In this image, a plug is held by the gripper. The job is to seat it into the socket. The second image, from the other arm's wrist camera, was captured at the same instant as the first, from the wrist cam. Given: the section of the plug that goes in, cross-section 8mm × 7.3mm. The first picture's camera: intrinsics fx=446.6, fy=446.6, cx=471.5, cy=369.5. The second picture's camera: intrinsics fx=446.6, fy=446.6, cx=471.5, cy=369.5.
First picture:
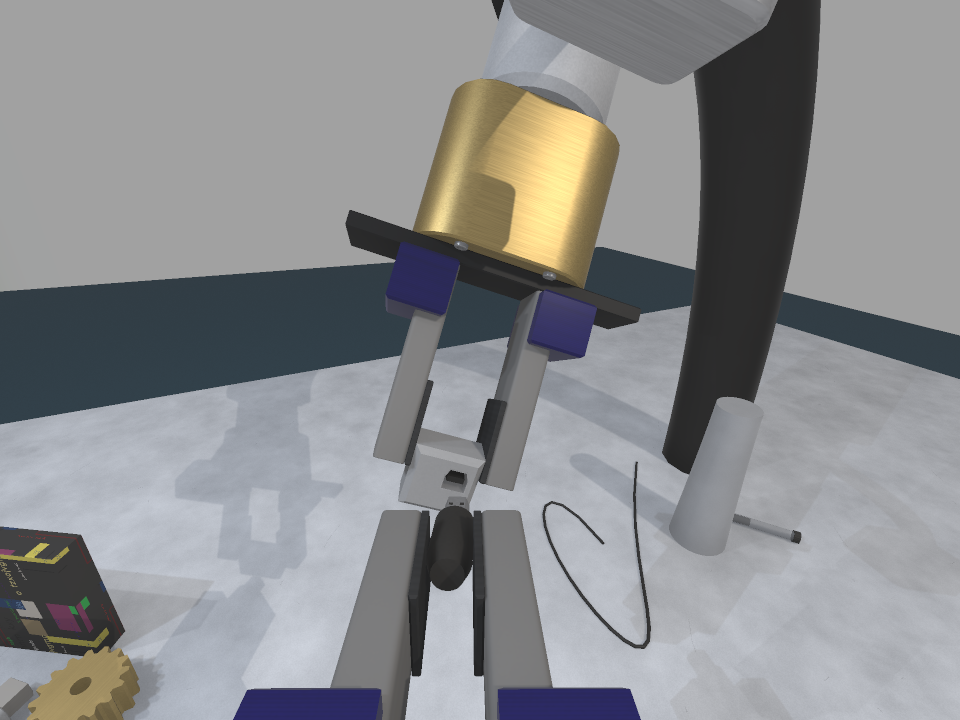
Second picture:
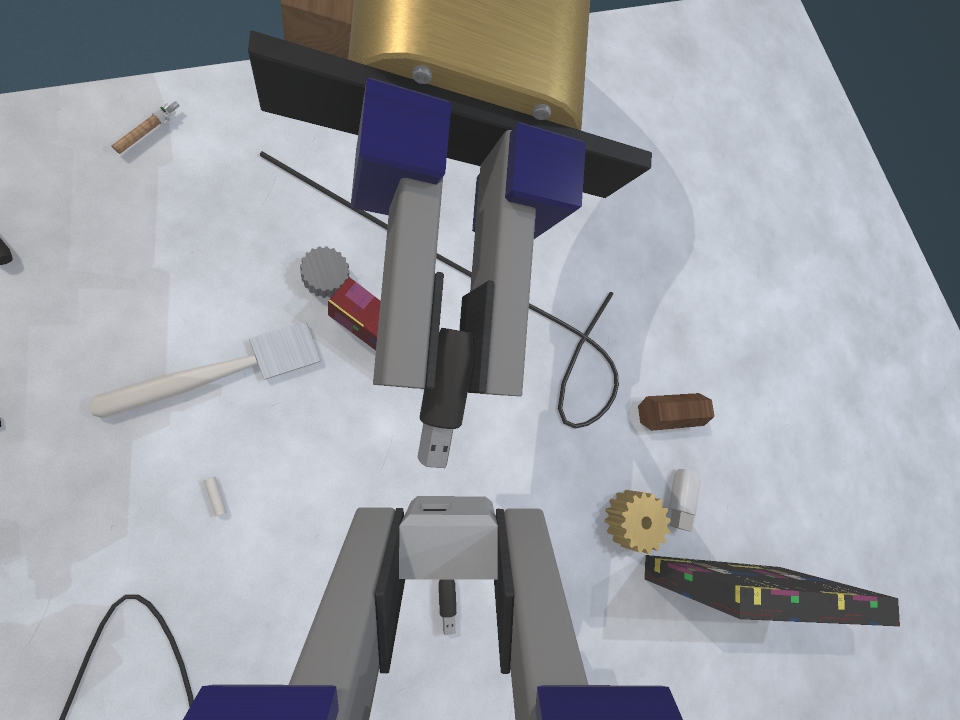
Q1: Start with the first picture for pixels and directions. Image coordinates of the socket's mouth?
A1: (455, 481)
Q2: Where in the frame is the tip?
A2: (457, 506)
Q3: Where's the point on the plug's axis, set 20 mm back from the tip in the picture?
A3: (452, 536)
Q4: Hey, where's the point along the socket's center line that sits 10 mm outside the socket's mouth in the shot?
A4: (456, 497)
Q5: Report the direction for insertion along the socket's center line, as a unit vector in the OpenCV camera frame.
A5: [-0.08, -0.31, 0.95]
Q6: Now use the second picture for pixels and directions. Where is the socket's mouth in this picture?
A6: (434, 507)
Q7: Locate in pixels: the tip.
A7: (433, 463)
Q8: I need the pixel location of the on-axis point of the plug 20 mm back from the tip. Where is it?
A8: (445, 395)
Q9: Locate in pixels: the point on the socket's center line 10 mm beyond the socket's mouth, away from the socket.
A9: (435, 471)
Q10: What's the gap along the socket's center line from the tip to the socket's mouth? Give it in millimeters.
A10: 11.9 mm
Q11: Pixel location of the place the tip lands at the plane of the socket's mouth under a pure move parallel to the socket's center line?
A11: (432, 505)
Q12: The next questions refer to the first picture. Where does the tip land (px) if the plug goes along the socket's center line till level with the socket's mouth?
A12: (455, 487)
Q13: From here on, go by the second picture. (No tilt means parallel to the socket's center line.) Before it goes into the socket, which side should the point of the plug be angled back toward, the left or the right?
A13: It should be angled back toward the right.
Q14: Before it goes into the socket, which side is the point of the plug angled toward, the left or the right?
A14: It's angled toward the left.
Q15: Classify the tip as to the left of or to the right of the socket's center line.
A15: left
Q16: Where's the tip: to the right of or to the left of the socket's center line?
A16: left
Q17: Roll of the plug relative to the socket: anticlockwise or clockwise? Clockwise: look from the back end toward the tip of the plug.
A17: anticlockwise
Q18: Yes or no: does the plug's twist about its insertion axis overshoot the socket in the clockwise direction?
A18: No
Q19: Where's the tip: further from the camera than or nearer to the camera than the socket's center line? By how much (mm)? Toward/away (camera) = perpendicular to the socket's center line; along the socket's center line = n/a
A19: further, 2.3 mm
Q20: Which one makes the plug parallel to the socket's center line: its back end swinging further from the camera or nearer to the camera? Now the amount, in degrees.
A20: further, 8°
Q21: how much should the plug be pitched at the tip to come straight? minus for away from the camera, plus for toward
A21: +8°
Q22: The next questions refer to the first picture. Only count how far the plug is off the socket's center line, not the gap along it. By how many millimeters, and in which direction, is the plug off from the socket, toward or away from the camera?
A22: 2.4 mm away from the camera
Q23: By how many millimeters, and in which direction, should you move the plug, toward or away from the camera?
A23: 2.4 mm toward the camera
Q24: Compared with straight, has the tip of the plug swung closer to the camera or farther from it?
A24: farther
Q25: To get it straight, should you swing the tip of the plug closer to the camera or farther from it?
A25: closer
